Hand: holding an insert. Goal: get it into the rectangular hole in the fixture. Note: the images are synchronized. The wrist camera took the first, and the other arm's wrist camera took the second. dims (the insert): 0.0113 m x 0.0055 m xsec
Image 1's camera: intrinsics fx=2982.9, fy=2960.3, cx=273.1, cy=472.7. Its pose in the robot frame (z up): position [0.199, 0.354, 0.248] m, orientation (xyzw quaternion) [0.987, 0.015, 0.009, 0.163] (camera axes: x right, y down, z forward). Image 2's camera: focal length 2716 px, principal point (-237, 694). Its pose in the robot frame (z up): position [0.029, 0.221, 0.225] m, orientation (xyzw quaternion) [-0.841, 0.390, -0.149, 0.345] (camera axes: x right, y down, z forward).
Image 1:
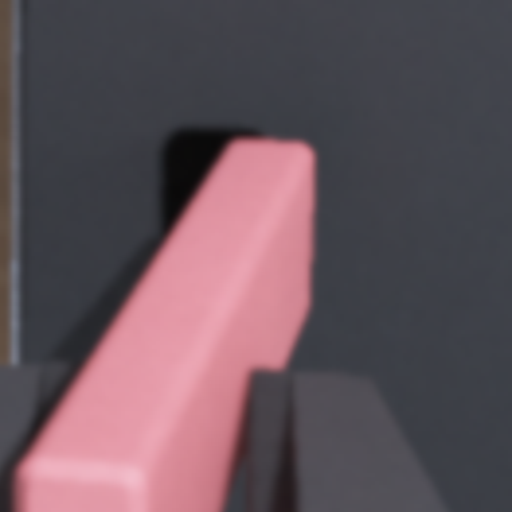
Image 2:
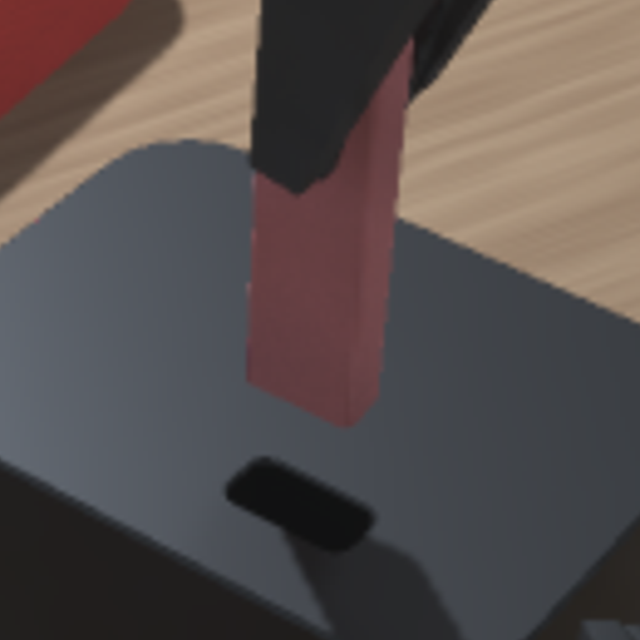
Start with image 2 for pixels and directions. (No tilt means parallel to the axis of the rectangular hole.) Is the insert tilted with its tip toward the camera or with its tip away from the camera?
It's tilted 7° with its tip away from the camera.
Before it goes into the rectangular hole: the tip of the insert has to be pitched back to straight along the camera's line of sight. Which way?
Toward the lens
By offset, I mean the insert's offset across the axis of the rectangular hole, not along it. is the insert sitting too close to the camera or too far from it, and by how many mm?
too far from the camera, 4.1 mm
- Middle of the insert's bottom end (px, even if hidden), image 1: (268, 228)
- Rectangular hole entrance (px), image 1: (214, 227)
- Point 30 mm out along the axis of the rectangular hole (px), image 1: (210, 356)
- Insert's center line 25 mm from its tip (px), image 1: (212, 335)
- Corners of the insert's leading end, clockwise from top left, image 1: (236, 148), (304, 151), (299, 307), (232, 303)
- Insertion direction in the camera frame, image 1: [-0.01, -0.32, 0.95]
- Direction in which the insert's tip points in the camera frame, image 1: [0.12, -0.31, 0.94]
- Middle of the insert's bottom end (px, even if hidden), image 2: (310, 391)
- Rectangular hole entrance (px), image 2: (300, 503)
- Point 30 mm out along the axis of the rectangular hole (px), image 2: (344, 233)
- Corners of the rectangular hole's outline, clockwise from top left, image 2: (219, 493), (262, 454), (381, 514), (339, 555)
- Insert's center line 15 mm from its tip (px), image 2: (319, 267)
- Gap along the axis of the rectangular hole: 9.7 mm
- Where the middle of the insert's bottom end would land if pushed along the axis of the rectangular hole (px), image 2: (297, 473)
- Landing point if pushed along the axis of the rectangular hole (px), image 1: (266, 192)
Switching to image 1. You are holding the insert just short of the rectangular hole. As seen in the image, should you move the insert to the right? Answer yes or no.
No
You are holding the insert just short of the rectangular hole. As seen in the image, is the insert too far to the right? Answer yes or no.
Yes
